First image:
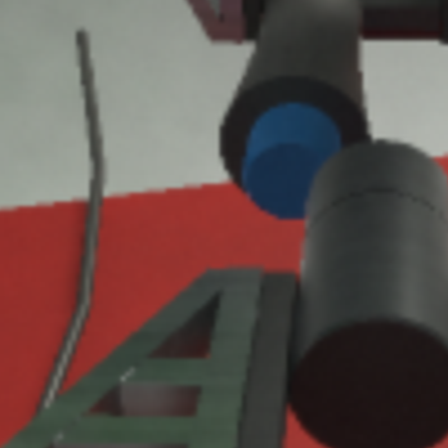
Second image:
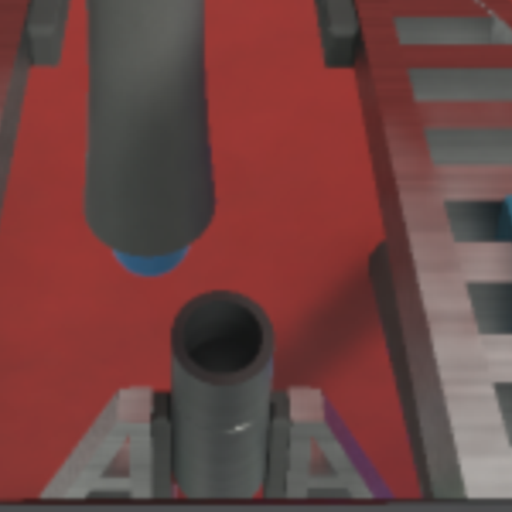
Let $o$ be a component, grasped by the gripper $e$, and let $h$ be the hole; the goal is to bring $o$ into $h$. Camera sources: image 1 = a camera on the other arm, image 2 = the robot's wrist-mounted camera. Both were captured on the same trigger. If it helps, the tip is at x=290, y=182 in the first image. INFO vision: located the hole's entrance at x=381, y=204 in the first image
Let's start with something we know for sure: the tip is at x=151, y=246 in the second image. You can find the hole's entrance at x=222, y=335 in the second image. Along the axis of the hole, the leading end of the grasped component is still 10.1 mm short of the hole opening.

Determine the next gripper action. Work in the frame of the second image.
Shift the component 8 mm right and 4 mm to the near side. Then guide it straight in.

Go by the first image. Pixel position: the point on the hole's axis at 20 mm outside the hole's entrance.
x=382, y=97

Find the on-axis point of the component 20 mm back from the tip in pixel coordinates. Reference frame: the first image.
x=303, y=87

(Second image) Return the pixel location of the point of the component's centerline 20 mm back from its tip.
x=147, y=109

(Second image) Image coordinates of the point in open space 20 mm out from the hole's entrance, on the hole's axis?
x=226, y=210

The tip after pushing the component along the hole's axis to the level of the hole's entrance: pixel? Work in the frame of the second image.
x=152, y=306

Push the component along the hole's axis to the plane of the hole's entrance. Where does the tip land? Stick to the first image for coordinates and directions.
x=281, y=242

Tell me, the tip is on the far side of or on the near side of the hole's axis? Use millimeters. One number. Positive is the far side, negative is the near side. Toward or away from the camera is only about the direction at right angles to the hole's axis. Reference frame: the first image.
4

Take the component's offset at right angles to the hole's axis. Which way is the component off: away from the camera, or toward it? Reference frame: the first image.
away
